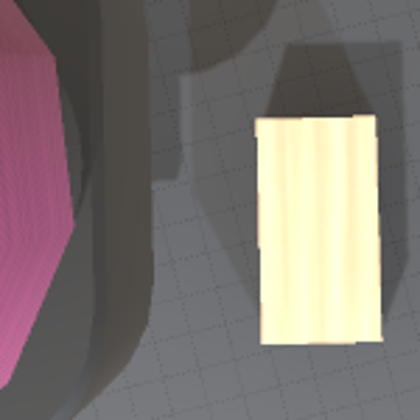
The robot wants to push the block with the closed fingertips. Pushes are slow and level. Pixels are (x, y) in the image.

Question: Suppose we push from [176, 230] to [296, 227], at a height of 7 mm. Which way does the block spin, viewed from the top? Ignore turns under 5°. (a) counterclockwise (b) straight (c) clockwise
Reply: b
